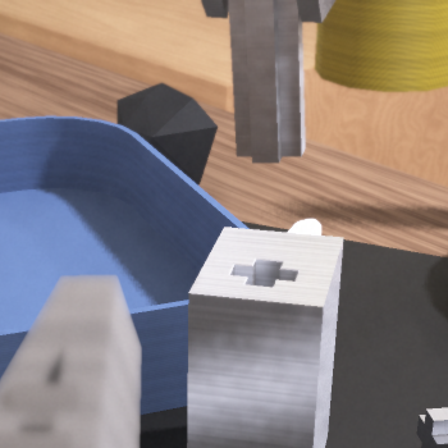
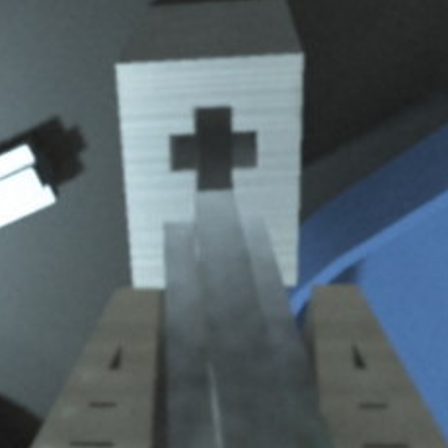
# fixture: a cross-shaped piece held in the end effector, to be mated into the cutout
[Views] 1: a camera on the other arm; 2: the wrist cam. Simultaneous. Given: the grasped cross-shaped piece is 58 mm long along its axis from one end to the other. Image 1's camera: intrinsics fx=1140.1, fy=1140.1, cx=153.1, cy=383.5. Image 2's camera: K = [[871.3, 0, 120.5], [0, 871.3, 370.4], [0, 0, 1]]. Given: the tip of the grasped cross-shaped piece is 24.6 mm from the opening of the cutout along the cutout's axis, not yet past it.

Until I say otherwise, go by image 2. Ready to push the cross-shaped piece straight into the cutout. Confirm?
No. Tilt the cross-shaped piece's tail end 4 degrees to the left, pivoting on its tip. Move the cross-shaped piece 0.6 mm to the left and 4.1 mm nearer to the camera. Then push it straight in.
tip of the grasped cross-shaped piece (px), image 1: (271, 152)
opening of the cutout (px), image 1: (264, 272)
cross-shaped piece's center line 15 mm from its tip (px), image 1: (268, 78)
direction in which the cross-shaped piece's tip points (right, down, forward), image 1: [0.09, 0.87, 0.49]
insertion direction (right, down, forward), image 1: [0.01, 0.87, 0.49]
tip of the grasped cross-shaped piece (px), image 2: (213, 238)
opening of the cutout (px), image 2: (213, 151)
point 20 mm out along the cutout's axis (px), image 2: (211, 197)
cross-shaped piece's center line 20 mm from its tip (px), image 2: (223, 304)
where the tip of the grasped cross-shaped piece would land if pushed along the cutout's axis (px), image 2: (216, 177)
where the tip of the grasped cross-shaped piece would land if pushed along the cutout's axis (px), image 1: (266, 264)
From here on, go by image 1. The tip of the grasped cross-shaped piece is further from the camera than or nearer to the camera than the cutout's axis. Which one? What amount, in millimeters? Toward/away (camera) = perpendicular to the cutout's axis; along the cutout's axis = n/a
further, 4.1 mm
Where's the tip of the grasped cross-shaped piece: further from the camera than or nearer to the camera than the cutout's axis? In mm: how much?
further, 4.1 mm
